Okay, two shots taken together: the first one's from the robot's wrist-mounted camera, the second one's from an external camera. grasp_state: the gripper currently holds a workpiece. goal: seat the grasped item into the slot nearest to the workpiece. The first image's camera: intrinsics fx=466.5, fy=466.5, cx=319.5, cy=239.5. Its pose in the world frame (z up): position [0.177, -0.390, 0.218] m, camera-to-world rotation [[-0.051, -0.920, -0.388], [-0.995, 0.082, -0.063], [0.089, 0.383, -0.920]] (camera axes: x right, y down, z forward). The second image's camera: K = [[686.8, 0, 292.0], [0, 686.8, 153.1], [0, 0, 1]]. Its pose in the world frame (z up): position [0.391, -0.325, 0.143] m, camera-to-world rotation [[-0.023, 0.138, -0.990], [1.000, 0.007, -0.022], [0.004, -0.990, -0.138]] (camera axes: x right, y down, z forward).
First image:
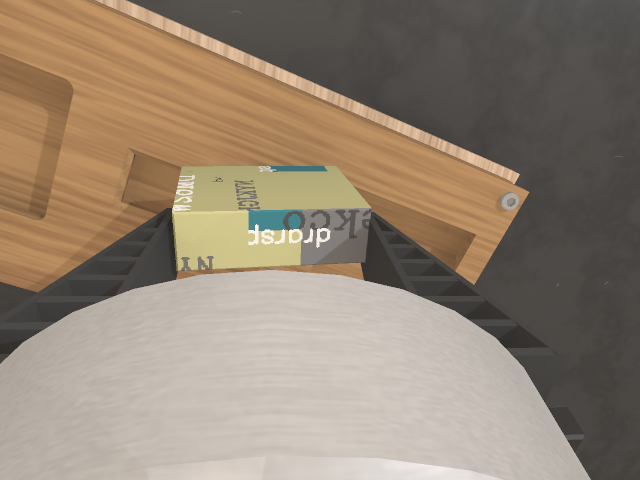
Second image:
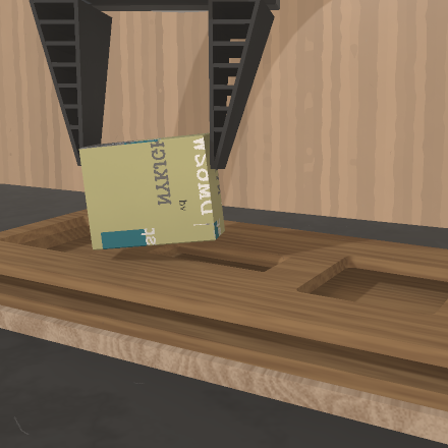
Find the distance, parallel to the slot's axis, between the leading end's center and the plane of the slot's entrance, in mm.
7.1 mm
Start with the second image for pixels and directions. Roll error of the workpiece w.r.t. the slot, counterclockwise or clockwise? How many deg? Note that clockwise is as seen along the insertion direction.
Counterclockwise, 20°
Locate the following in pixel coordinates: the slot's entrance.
(217,254)
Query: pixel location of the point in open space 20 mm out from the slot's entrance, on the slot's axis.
(217,205)
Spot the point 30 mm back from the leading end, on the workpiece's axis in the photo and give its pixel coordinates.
(150,163)
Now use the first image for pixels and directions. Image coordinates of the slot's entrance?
(200,206)
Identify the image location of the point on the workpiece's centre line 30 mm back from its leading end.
(271,225)
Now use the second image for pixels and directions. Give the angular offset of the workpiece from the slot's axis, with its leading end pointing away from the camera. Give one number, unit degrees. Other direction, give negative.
-4
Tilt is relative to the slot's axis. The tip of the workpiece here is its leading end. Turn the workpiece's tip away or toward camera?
away
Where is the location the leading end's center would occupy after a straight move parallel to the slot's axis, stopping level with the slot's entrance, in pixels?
(160,259)
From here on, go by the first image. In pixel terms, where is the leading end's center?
(261,189)
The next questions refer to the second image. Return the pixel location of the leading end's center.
(160,241)
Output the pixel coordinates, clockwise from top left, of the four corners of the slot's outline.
(153,251), (179,241), (283,257), (261,269)
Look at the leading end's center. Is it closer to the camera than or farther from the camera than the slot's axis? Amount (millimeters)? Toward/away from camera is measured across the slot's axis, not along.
Closer, 2.8 mm
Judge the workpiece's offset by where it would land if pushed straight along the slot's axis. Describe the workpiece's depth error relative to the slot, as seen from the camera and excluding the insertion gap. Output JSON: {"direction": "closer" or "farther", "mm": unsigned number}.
{"direction": "closer", "mm": 2.8}
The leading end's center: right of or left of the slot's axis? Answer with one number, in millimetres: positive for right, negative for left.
-22.1
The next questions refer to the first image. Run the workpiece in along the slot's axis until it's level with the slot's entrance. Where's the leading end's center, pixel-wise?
(261,183)
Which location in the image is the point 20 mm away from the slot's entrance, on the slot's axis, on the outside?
(190,228)
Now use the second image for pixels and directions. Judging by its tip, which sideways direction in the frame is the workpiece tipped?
Right
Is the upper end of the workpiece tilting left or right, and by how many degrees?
Left, 6 degrees
